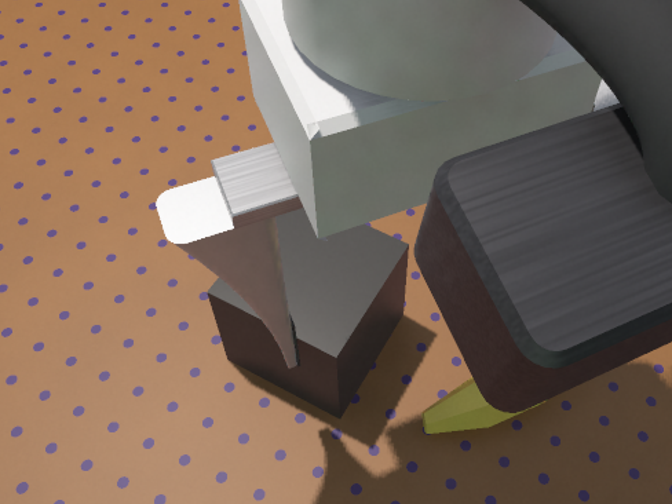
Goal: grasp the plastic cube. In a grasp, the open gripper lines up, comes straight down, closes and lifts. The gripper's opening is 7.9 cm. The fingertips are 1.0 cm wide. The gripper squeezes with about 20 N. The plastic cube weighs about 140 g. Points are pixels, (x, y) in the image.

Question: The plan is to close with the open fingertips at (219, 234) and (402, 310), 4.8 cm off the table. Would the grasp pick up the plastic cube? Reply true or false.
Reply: true
